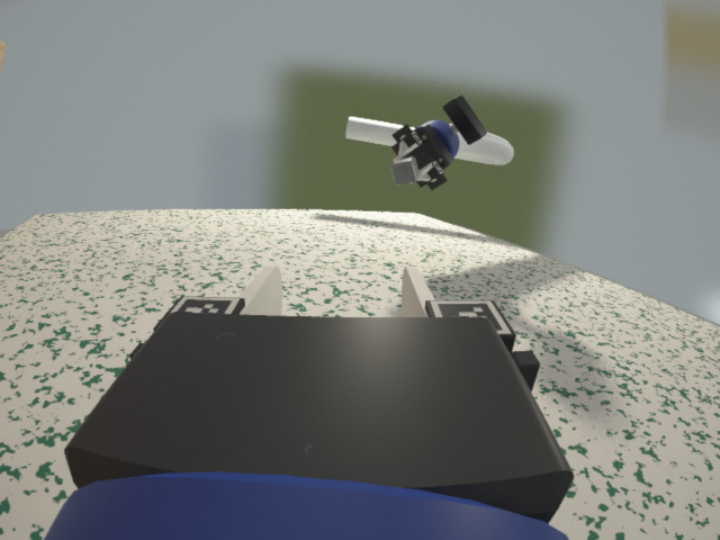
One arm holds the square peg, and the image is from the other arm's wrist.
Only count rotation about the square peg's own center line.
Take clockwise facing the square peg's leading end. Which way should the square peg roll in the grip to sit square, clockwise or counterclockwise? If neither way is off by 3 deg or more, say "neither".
counterclockwise
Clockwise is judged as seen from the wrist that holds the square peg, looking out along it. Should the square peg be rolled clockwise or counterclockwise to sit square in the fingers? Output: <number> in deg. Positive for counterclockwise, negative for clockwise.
-23
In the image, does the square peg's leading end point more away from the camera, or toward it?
toward
